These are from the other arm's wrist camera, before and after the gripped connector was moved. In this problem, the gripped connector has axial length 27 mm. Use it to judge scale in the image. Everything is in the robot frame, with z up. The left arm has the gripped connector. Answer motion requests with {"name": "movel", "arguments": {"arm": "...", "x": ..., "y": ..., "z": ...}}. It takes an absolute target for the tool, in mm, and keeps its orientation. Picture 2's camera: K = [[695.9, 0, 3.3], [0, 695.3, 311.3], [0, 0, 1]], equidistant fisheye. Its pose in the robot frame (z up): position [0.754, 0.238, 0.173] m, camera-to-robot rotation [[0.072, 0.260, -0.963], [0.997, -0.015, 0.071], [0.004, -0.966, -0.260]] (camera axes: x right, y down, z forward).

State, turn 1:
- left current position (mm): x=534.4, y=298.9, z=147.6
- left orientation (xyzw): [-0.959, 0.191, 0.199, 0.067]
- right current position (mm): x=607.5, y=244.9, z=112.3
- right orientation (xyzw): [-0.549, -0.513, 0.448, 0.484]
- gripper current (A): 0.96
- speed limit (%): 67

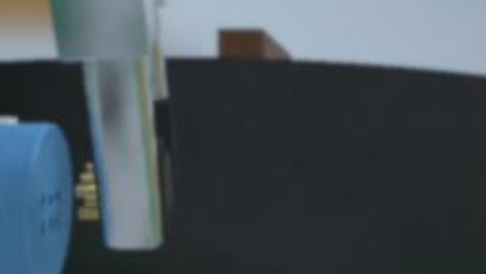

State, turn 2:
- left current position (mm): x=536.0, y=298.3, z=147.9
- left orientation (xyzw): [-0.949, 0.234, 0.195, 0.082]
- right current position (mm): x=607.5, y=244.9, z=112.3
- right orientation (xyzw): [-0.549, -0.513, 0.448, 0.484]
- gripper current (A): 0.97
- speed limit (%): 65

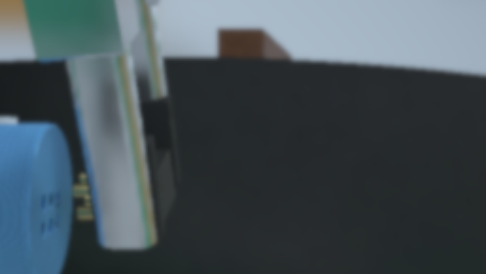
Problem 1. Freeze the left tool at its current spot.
{"name": "movel", "arguments": {"arm": "left", "x": 536.0, "y": 298.3, "z": 147.9}}
